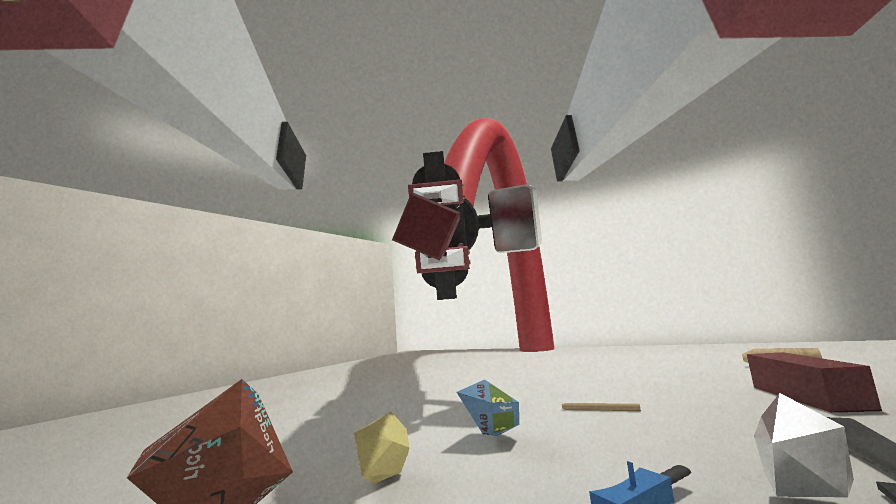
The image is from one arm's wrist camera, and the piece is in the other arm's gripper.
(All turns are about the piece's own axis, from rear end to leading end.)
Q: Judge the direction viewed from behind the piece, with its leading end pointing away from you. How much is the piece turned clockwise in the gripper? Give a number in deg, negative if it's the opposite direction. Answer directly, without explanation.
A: -28
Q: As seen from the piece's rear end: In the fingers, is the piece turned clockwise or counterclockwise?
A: counterclockwise
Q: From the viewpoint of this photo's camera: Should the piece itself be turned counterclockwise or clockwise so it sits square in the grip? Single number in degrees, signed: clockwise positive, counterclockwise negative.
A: -28
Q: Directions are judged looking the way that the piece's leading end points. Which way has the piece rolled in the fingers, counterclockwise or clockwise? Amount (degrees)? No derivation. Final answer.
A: counterclockwise, 28°
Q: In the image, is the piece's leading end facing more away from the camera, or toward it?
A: toward
